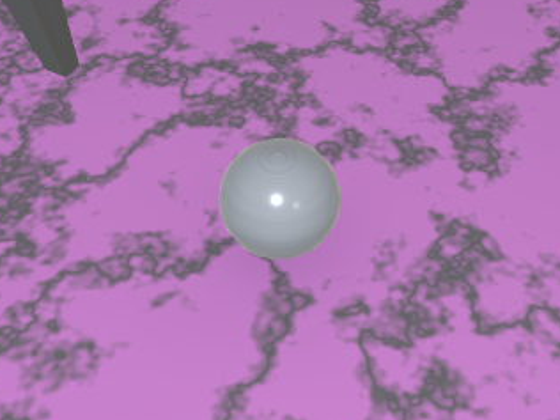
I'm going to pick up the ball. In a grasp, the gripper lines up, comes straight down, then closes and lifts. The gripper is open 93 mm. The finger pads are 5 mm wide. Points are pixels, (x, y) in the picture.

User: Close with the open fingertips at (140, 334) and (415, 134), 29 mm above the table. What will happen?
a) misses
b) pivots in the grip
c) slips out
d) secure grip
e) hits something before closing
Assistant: a
